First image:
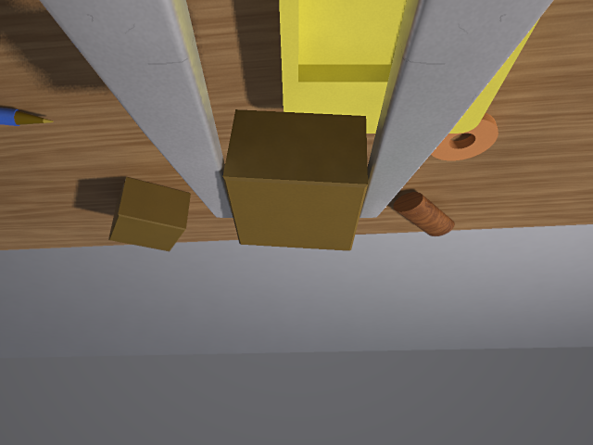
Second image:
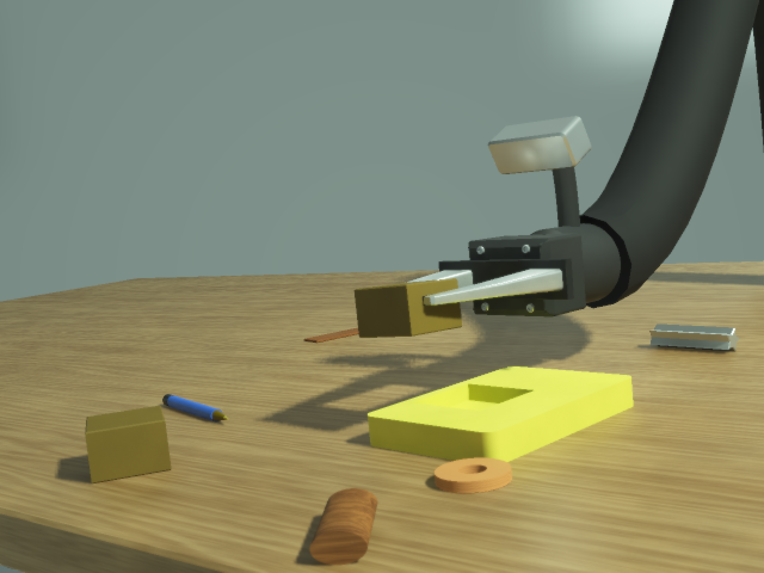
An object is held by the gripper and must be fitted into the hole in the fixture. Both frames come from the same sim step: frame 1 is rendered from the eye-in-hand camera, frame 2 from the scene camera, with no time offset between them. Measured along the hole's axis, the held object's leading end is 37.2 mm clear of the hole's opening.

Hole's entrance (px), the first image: [367, 30]
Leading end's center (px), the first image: [300, 153]
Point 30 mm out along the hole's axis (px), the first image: [375, 96]
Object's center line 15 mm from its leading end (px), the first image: [297, 189]
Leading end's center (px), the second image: [410, 332]
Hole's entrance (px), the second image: [473, 396]
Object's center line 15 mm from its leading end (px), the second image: [407, 304]
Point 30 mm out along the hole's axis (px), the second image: [468, 341]
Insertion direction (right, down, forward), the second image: [0.10, 0.99, 0.11]
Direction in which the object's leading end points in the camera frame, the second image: [0.11, 0.99, 0.02]
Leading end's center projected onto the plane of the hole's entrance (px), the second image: [417, 400]
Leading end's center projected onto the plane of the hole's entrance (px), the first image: [299, 73]
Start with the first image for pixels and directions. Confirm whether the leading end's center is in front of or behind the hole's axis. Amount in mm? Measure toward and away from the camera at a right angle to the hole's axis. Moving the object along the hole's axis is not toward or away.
16 mm behind
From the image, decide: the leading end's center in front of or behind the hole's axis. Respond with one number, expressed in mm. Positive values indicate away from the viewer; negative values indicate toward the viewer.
16
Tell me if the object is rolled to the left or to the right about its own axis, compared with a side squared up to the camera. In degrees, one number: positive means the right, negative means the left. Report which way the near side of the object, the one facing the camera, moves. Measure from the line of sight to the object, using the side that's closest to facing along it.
-2
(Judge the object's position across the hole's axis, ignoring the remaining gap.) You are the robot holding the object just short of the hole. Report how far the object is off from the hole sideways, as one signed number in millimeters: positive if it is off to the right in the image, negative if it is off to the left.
-25 mm
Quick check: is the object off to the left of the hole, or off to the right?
It's off to the left.
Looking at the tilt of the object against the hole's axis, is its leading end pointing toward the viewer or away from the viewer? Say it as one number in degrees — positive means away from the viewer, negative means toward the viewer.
4
